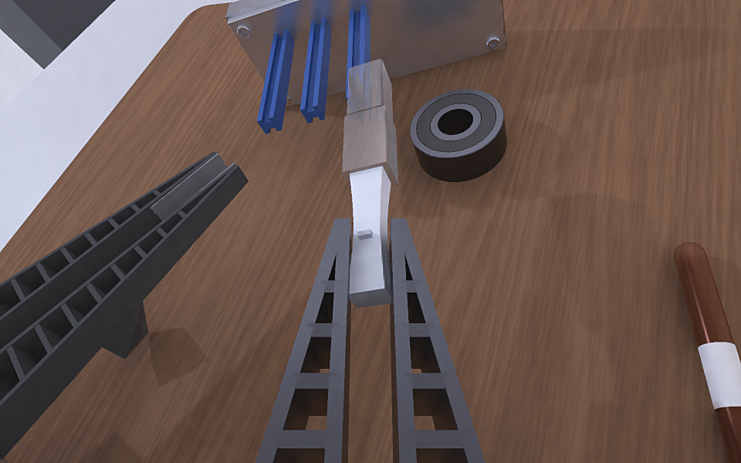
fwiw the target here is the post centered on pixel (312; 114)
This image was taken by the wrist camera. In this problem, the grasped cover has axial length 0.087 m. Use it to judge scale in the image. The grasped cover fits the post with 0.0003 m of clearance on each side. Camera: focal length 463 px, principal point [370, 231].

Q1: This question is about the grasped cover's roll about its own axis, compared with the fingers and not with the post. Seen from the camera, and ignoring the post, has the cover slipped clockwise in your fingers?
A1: No
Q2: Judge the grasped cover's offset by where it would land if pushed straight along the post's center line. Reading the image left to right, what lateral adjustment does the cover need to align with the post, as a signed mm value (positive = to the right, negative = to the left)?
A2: -21 mm
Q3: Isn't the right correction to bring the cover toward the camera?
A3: No
